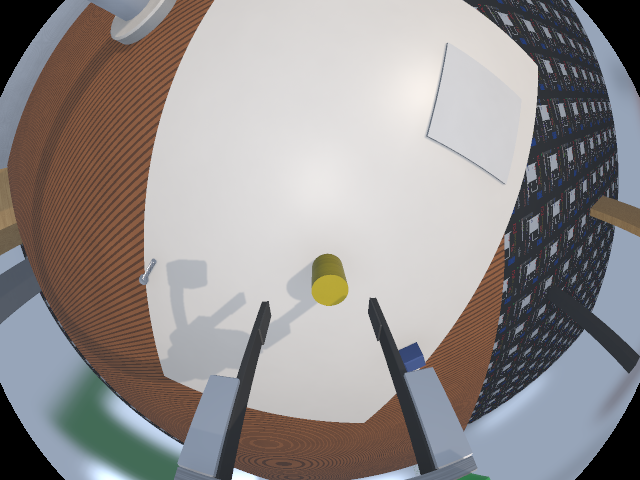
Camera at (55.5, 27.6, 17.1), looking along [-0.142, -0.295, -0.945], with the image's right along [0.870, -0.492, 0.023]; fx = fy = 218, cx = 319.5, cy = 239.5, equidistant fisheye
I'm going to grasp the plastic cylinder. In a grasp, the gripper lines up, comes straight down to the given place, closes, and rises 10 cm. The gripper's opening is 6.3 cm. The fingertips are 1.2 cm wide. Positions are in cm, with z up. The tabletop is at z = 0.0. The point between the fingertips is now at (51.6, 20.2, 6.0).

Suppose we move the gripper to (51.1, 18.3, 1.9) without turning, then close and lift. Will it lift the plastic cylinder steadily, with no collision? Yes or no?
No
